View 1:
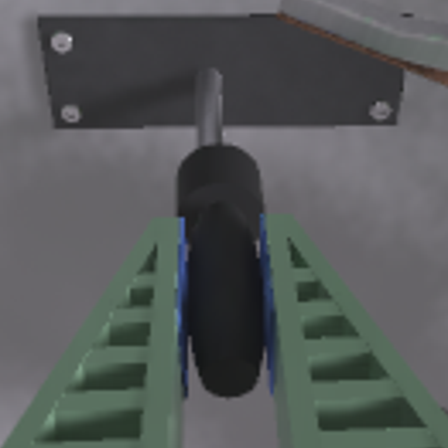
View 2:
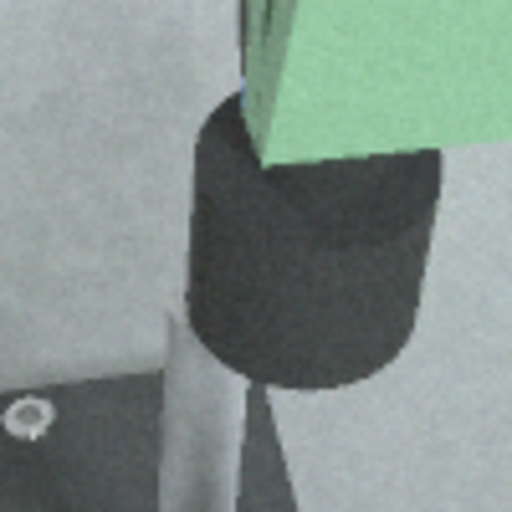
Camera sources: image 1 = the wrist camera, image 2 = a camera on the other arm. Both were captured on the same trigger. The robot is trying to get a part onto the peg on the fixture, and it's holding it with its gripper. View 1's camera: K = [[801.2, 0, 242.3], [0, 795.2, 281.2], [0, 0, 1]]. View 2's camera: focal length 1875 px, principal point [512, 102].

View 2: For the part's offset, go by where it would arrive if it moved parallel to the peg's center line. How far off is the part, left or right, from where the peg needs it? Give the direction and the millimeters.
6.3 mm right
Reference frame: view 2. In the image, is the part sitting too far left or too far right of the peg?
Right
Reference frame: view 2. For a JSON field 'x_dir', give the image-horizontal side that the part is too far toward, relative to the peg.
right
